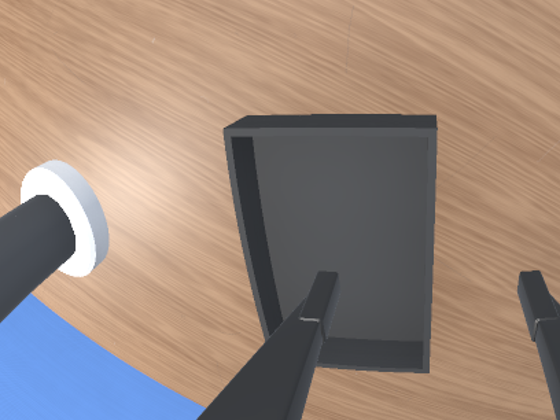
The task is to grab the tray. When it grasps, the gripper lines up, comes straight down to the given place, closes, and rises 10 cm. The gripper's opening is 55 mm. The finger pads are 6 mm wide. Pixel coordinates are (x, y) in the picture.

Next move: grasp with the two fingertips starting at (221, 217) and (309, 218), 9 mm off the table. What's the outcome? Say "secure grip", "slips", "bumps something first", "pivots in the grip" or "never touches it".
secure grip
